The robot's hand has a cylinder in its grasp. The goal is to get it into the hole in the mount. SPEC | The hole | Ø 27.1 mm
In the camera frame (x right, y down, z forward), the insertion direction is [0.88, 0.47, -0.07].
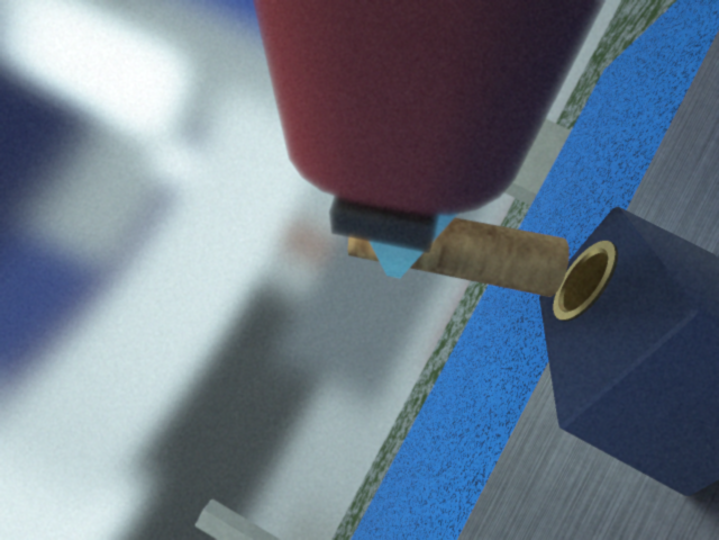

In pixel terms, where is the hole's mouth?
[581, 280]
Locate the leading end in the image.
[555, 267]
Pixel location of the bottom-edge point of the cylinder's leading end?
[547, 295]
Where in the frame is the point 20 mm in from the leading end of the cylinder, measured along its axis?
[506, 257]
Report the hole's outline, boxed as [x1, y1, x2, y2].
[560, 251, 605, 309]
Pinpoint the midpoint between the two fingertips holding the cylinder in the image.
[401, 240]
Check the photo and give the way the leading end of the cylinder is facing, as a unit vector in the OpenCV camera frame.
[0.97, 0.20, -0.11]
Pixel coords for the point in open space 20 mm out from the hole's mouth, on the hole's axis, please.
[537, 257]
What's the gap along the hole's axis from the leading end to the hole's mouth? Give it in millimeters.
11.6 mm
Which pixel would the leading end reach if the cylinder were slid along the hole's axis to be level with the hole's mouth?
[580, 280]
